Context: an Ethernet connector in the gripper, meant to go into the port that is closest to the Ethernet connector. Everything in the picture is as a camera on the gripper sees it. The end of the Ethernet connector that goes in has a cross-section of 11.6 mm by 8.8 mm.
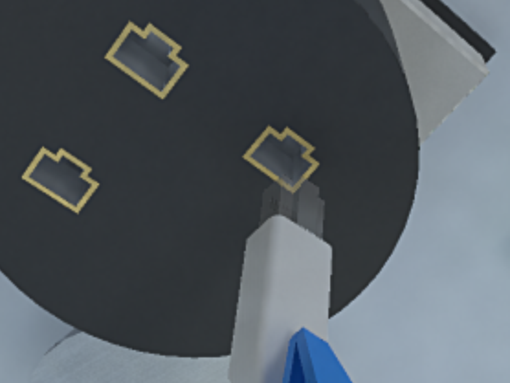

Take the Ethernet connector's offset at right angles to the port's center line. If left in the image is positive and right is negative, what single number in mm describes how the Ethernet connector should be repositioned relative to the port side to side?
+3 mm
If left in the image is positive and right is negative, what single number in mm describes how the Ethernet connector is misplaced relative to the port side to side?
-3 mm
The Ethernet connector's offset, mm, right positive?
3 mm
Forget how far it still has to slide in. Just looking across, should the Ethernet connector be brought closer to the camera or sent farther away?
closer
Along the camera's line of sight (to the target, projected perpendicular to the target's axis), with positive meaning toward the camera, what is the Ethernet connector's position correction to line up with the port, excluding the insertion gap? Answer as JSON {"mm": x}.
{"mm": 3}
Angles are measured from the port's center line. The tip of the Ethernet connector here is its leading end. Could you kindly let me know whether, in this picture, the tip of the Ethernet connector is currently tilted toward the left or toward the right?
The tip is tilted toward the right.
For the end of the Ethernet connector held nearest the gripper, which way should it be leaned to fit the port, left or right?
right
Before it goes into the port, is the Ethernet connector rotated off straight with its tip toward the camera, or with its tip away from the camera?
It's rotated with its tip toward the camera.
